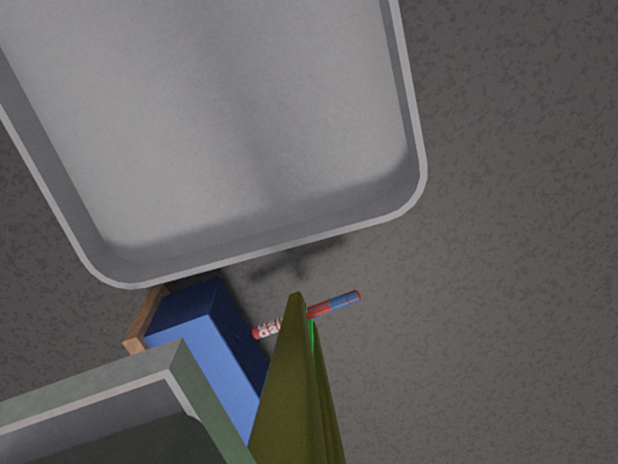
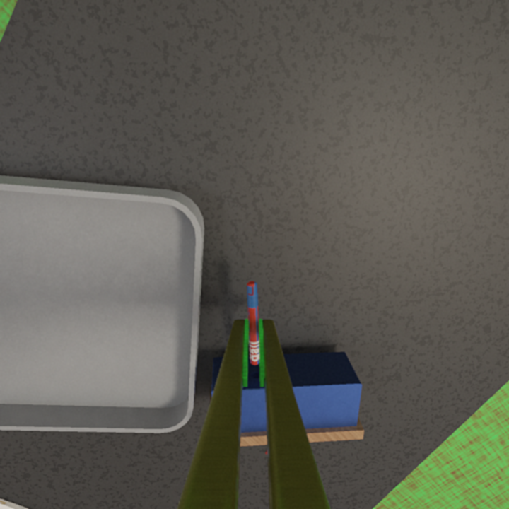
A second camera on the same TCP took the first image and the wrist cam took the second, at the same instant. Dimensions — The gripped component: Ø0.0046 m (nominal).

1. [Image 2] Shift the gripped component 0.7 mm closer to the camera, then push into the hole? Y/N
Yes. It's already straight, so go ahead.
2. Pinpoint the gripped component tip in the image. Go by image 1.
x=253, y=333
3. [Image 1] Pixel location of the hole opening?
x=238, y=341
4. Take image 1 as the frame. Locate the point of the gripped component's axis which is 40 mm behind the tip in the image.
x=352, y=297
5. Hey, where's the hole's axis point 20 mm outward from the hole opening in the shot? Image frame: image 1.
x=287, y=324
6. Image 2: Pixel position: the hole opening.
x=256, y=374
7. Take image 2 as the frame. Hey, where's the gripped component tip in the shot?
x=255, y=362
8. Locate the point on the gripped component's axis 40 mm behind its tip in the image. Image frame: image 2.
x=252, y=288
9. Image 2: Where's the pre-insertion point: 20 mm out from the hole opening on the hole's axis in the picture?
x=256, y=339
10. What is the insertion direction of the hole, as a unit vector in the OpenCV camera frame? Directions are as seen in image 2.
[0.00, 0.94, 0.35]
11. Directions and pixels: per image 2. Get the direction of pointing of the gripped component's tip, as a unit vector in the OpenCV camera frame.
[0.03, 0.92, 0.38]
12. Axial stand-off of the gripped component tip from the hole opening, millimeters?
6.5 mm
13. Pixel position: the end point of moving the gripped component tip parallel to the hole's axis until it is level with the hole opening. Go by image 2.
x=255, y=373
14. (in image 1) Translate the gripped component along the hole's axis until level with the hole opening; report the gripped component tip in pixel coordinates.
x=238, y=339
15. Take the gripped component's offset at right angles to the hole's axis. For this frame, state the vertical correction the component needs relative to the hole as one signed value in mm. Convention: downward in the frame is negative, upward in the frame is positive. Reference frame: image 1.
-0.8 mm
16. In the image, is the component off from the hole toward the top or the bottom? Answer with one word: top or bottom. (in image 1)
top
